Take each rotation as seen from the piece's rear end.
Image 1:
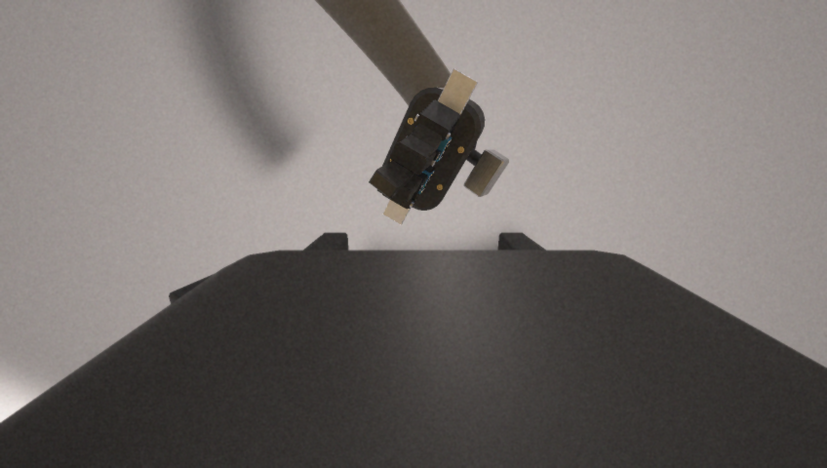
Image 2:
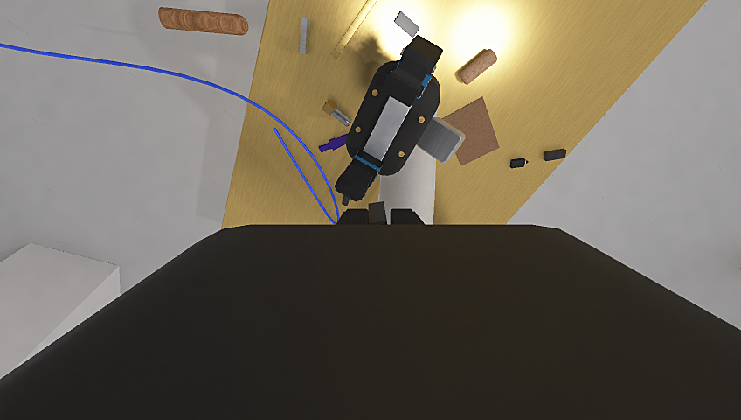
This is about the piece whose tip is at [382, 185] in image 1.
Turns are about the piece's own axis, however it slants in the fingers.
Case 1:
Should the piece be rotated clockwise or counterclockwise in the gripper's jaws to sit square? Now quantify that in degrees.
Clockwise, 8.3°
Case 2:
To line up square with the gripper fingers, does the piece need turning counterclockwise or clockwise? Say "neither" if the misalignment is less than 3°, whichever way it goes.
Clockwise
